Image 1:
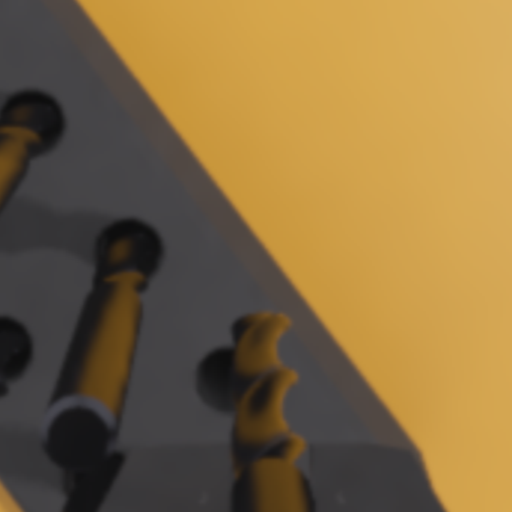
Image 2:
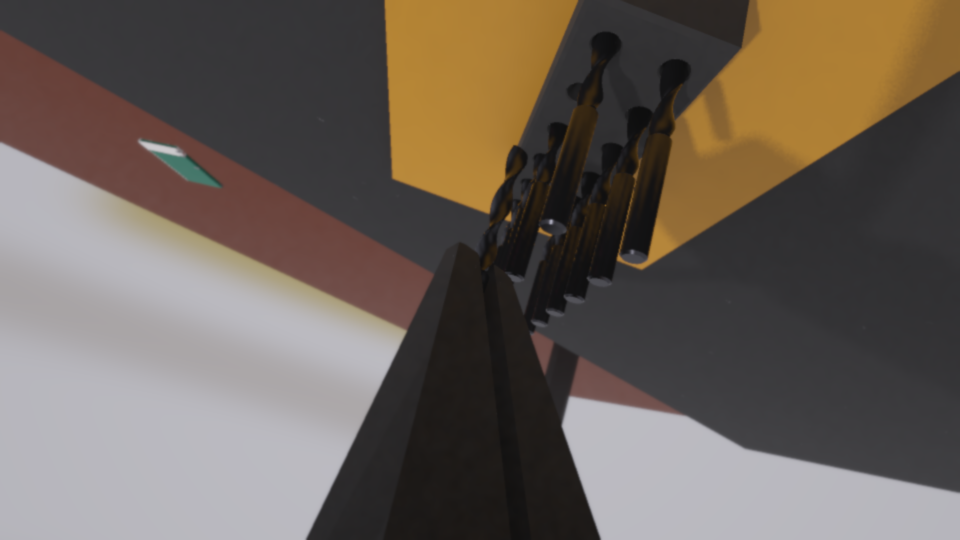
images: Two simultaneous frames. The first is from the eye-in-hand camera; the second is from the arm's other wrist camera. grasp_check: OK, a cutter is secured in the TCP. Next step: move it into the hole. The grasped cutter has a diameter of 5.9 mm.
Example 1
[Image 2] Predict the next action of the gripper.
Move the cutter 10.8 mm right and 6.8 mm toward the camera. Then guide it straight in.
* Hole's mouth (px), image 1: (226, 381)
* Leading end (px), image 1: (260, 325)
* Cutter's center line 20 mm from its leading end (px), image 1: (265, 402)
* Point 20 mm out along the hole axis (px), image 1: (226, 455)
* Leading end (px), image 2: (520, 151)
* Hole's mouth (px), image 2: (579, 93)
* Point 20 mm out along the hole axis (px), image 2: (561, 151)
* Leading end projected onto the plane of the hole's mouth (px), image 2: (538, 98)
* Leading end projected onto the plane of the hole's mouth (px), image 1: (257, 271)
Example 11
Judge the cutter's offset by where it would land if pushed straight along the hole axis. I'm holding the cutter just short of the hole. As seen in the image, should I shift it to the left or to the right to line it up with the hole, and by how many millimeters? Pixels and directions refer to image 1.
To the left, 3.6 mm
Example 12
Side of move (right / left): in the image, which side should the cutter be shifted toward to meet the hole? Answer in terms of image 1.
Left
